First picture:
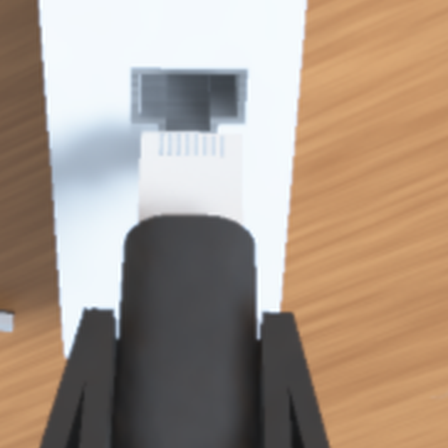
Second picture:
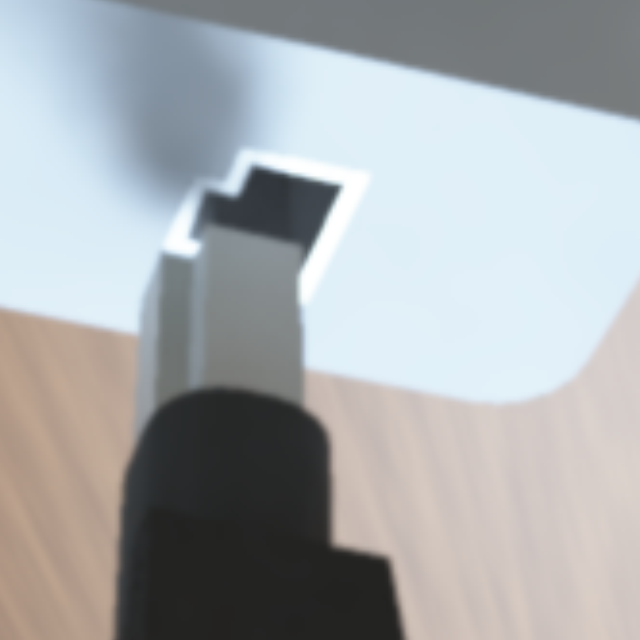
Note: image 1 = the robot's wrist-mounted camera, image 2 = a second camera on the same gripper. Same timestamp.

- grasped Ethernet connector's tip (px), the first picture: (191, 151)
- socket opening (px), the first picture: (188, 96)
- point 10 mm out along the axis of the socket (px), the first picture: (189, 154)
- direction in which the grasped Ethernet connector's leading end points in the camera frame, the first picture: [0.02, -0.69, 0.72]
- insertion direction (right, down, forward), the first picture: [-0.01, -0.67, 0.74]
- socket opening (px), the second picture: (272, 230)
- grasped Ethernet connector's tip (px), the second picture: (228, 291)
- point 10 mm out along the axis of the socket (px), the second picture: (275, 338)
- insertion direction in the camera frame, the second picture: [0.00, -0.72, 0.70]
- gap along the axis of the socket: 6.2 mm
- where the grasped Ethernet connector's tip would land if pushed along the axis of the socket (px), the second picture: (228, 224)
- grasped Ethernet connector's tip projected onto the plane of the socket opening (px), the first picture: (191, 115)
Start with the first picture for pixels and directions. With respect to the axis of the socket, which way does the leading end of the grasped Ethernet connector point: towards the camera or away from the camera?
towards
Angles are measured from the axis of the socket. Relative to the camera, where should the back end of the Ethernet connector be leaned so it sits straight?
Toward the camera
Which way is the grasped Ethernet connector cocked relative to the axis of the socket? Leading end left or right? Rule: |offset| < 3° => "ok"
ok
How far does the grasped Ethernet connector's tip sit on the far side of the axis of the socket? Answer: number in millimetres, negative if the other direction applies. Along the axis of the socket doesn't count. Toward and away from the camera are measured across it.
+3.1
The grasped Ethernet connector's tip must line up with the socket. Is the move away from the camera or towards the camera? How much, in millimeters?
towards, 3.1 mm
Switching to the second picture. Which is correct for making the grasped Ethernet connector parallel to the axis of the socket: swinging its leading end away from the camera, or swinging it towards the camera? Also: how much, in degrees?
towards, 2.0°
